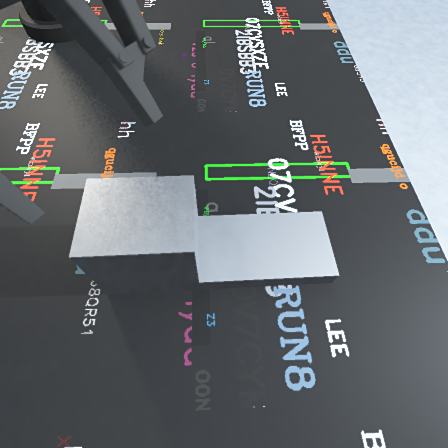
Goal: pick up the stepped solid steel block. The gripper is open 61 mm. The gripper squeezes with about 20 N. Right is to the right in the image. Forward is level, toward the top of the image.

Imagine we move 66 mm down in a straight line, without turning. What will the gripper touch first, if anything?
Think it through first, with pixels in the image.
Path of the gripper's tip: (101, 164) to (137, 237)
Height above the table: 113 mm to 47 mm
After 46 mm, a finger hits the stepped solid steel block at (166, 179).
Answer: The stepped solid steel block
